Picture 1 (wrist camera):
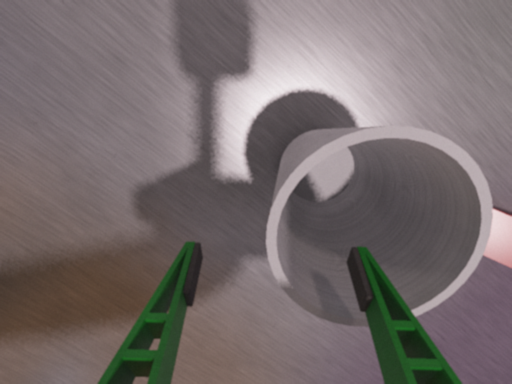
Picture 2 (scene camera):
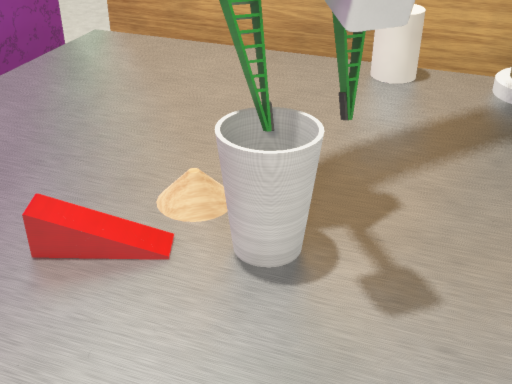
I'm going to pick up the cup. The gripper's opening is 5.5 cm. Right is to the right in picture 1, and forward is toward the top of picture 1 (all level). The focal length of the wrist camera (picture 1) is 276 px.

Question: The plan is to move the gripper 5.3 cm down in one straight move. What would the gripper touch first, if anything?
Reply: The cup

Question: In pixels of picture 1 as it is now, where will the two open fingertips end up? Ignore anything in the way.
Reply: [221, 200] and [319, 203]
